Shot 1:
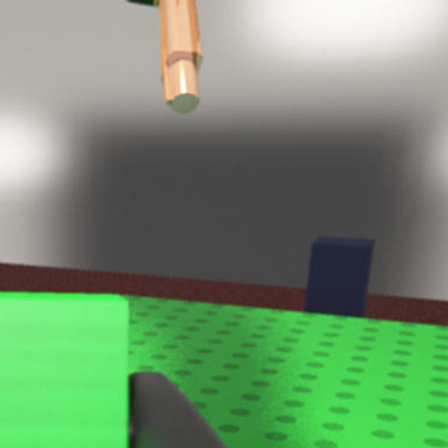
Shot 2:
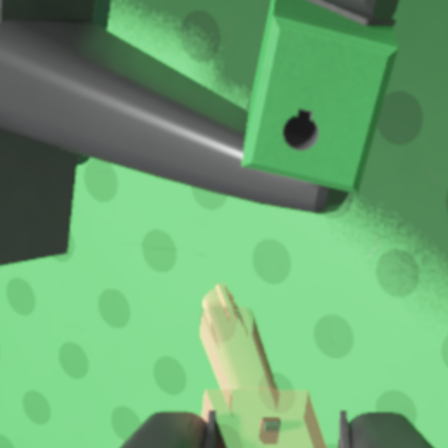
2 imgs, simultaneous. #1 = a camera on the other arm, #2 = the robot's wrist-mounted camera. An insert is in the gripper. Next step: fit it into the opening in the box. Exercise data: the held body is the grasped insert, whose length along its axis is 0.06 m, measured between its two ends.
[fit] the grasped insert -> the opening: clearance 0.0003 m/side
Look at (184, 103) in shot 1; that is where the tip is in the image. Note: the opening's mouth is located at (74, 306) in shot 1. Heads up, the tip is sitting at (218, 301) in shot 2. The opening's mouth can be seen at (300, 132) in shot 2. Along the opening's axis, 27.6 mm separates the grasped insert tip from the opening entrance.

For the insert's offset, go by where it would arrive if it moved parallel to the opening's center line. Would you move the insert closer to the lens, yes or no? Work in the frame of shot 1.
No
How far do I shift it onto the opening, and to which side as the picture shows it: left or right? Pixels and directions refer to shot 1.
15.4 mm to the left
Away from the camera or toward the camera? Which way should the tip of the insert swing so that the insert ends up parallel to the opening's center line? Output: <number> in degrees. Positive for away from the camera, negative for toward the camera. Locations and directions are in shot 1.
13
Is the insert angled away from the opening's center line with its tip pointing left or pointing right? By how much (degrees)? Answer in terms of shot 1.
Right, 2°
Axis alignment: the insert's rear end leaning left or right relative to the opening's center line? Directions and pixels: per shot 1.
Left
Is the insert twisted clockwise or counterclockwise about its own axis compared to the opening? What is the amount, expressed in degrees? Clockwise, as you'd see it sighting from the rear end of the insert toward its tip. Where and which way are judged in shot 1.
Counterclockwise, 5°
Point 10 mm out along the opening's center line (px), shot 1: (75, 240)
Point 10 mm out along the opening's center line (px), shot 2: (300, 156)
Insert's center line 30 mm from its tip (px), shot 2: (265, 430)
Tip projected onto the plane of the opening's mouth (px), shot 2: (230, 220)
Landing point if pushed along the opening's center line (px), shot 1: (185, 294)
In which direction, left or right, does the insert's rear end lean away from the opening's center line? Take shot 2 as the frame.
Right
